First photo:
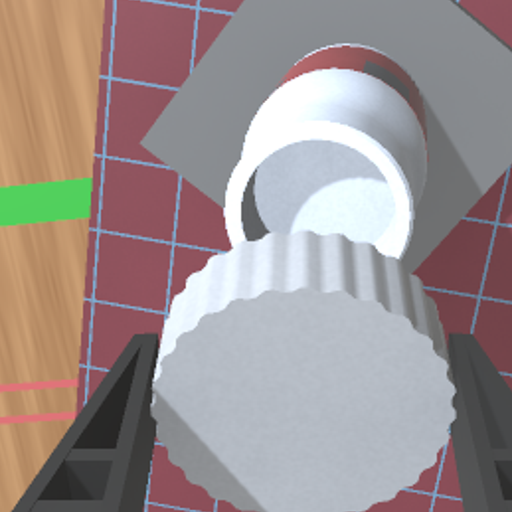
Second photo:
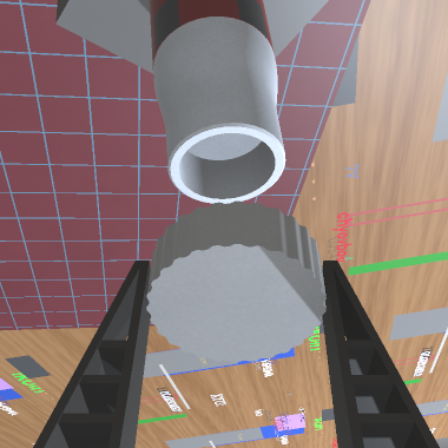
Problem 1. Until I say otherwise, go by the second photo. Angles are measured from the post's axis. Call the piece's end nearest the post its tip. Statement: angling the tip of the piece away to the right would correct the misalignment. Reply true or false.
false

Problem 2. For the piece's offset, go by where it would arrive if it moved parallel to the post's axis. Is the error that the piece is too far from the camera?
No

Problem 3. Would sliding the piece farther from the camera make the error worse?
No

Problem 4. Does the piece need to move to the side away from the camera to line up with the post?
Yes

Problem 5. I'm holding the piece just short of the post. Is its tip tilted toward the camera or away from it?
Away from the camera.

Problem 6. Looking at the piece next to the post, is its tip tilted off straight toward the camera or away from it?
Its tip is tilted off away from the camera.

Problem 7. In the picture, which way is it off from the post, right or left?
left
